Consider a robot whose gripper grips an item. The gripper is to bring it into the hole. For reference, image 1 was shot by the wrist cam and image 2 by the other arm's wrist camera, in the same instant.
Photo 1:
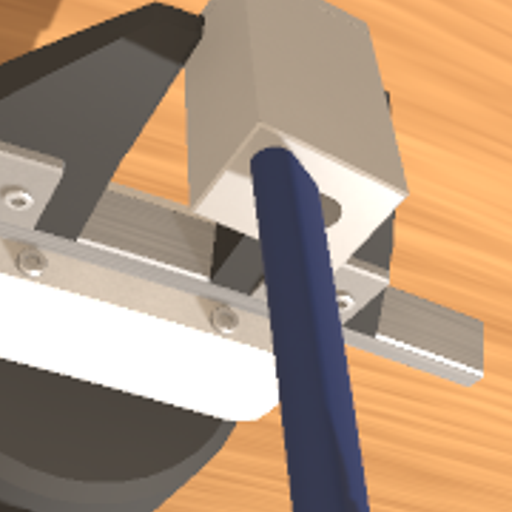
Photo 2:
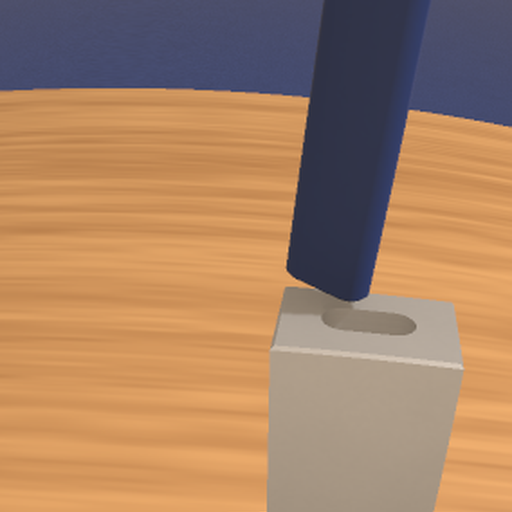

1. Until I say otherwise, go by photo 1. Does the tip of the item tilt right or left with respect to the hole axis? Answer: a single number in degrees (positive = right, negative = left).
-1.0

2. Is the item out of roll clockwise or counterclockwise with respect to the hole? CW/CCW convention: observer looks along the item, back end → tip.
Clockwise

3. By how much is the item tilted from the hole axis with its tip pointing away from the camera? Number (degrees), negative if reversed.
-7.6

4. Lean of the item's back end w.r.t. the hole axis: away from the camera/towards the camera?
Away

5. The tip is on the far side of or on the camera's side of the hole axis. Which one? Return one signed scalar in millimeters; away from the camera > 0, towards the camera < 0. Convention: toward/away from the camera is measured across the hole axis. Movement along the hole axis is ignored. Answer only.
-7

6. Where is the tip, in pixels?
[284, 174]

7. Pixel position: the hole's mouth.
[299, 203]

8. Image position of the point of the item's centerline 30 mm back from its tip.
[316, 399]

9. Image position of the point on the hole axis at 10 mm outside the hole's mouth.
[307, 261]

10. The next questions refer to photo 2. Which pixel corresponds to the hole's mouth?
[368, 321]

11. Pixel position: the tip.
[326, 281]

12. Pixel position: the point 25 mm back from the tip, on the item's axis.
[362, 77]

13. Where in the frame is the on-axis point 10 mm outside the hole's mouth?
[377, 240]

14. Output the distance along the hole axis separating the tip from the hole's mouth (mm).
2 mm

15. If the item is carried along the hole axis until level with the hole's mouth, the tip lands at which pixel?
[325, 300]

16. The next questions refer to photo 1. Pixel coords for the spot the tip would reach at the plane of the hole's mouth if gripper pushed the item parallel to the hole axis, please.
[282, 161]

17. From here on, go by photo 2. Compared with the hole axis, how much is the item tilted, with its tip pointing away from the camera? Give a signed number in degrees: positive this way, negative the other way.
5.3

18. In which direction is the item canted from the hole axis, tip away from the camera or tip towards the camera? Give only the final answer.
Away
